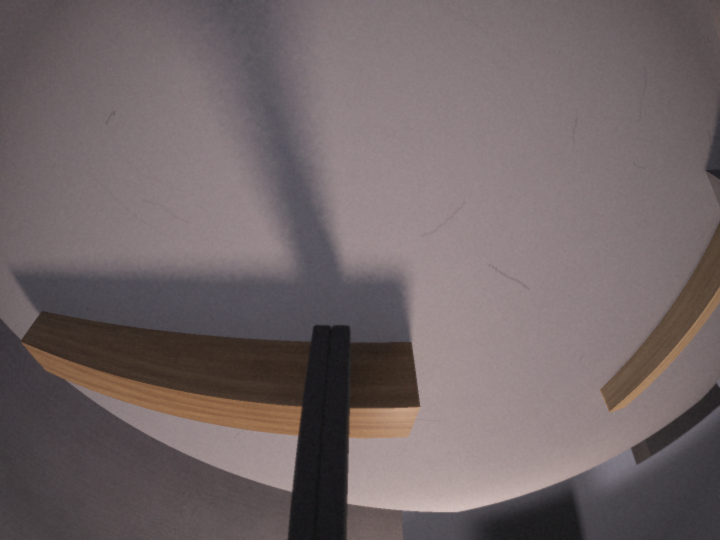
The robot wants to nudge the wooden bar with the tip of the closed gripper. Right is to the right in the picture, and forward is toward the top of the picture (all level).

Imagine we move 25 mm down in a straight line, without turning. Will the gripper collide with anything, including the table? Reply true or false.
true
